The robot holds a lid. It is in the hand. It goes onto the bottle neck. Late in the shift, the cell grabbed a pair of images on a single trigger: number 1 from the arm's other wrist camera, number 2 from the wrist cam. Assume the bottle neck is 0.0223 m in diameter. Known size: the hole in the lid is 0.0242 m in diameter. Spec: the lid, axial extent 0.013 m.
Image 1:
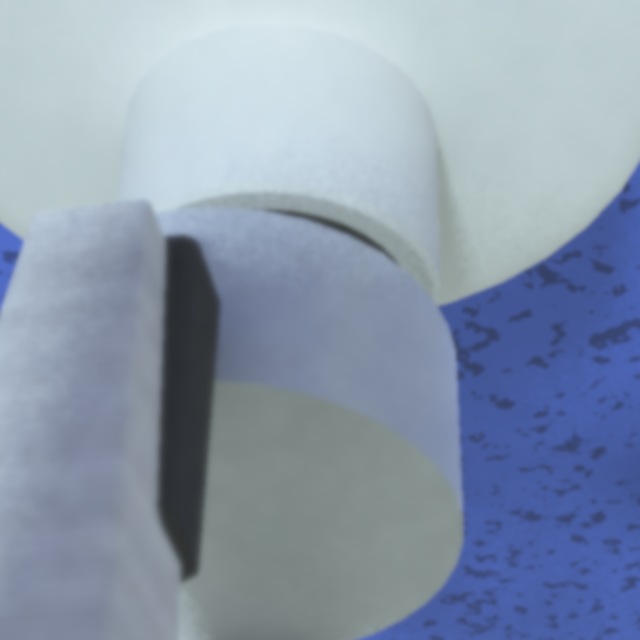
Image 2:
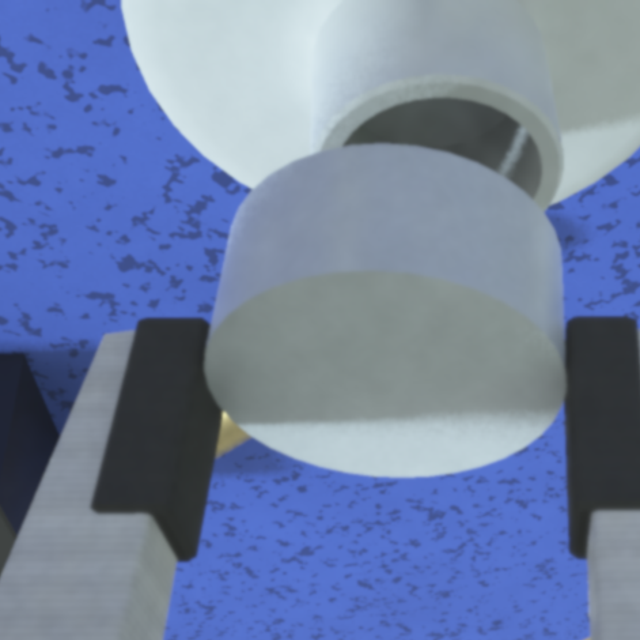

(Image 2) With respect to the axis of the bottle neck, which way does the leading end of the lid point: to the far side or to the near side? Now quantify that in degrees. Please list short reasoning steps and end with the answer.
Leading end at (398, 264)
10 mm back along its center line: (390, 360)
If it were straight, that would be at (403, 361)
The difference has a component of 1.3 px to the near side
At about 7.31 px/mm, that's 1.3 / 7.31 = 0.2 mm
Its rear end leans asin(0.2 / 10) = 1° that way, so its leading end points to the far side
So: 1° to the far side
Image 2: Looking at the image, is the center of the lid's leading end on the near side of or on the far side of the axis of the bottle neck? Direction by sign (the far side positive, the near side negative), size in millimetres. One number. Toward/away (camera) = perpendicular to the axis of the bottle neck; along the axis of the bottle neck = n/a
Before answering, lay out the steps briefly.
Image 2: leading end at (398, 264), bottle neck at (439, 177)
Image 1: leading end at (234, 369), bottle neck at (275, 299)
Let g be the gap along the axis, d the offset away from image 2's camera, and s the offset to the right in image 2
s ≈ -4.0 mm
In image 2 it looks 7.0 mm out along the axis: 0.71 g + 0.7 d + 0.02 s = 7.0
In image 1 it looks -2.3 mm across the axis (right is positive): -0.98 d + 0.22 s = -2.3
Solving: g = 8.5 mm, d = 1.4 mm
So: +1.4
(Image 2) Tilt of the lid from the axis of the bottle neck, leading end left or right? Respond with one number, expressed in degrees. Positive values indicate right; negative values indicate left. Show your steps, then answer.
Leading end at (398, 264)
10 mm back along its center line: (390, 360)
If it were straight, that would be at (403, 361)
The difference has a component of 12.6 px left
At about 12.72 px/mm, that's 12.6 / 12.72 = 1.0 mm
Its rear end leans asin(1.0 / 10) = 6° that way, so its leading end points right
So: +6
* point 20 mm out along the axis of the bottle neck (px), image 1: (262, 563)
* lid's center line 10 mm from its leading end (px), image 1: (224, 500)
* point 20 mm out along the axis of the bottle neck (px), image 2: (455, 363)
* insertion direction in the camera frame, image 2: [-0.11, -0.82, 0.56]
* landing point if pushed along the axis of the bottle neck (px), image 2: (394, 191)
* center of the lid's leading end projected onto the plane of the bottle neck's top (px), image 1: (240, 263)
